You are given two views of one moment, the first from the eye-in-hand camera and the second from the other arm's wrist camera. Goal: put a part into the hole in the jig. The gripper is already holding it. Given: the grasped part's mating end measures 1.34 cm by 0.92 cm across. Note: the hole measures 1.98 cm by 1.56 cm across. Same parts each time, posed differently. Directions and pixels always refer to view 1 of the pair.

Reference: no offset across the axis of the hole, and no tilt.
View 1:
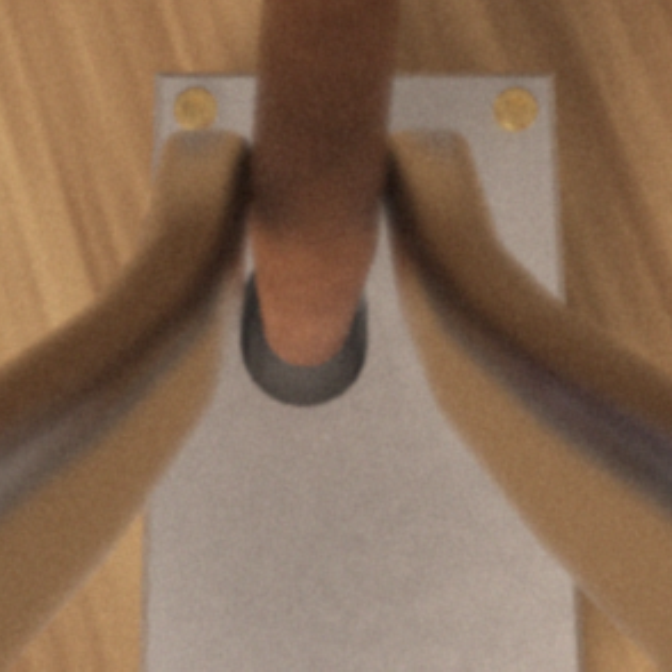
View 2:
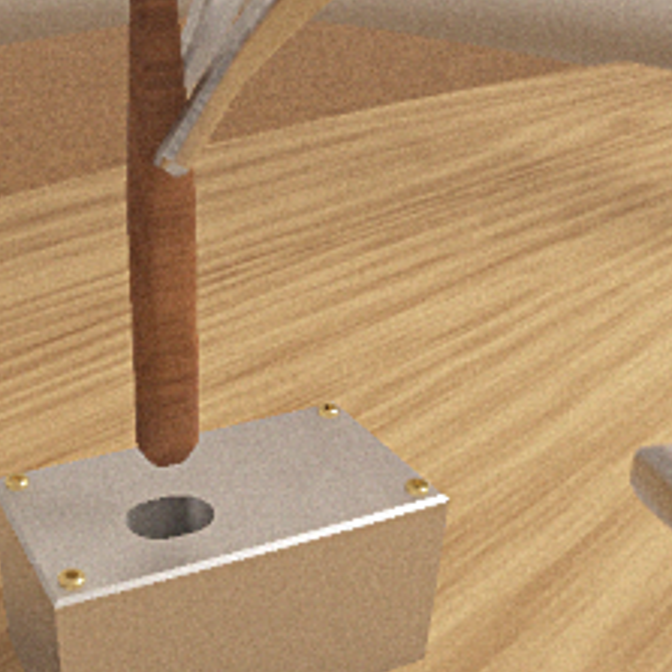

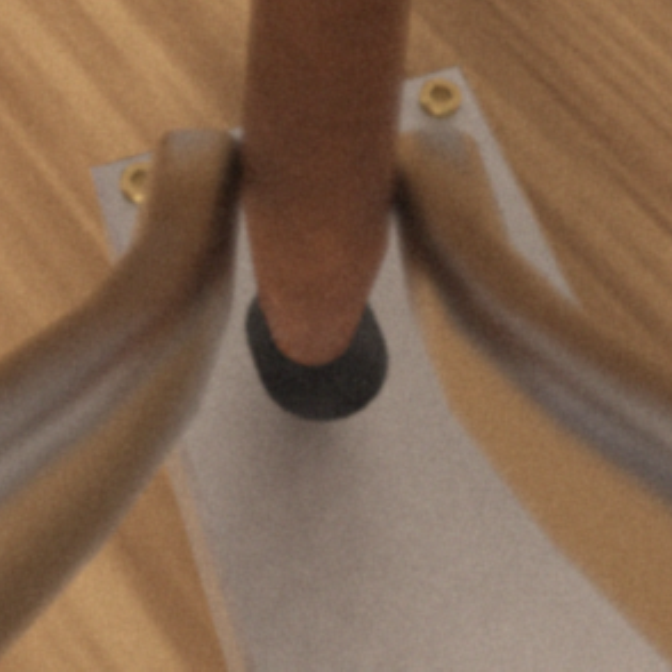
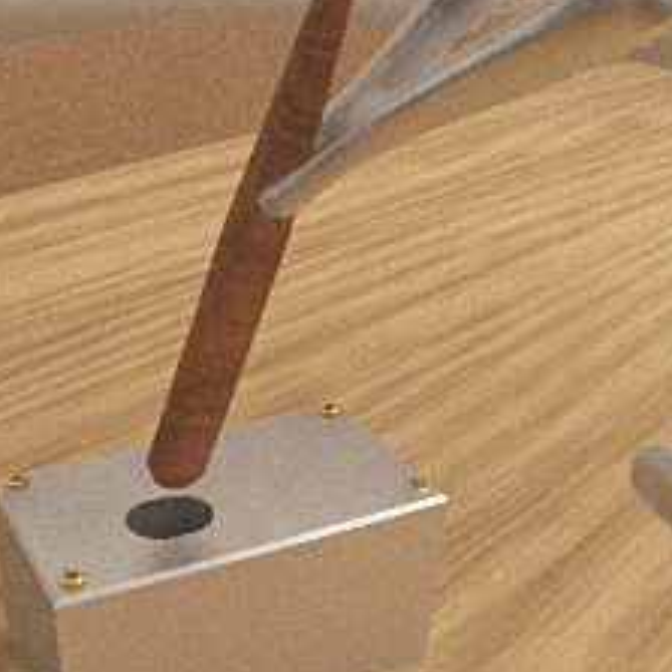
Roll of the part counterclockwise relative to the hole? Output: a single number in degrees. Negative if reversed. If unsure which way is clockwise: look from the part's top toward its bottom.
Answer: 2.7
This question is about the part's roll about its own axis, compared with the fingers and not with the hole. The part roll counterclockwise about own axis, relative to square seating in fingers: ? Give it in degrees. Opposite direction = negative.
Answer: 21.6
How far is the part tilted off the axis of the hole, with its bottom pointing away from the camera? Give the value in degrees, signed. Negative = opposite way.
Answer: 17.7
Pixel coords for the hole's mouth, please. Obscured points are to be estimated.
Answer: (316, 342)
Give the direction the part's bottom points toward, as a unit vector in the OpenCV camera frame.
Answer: [0.00, 0.26, 0.97]
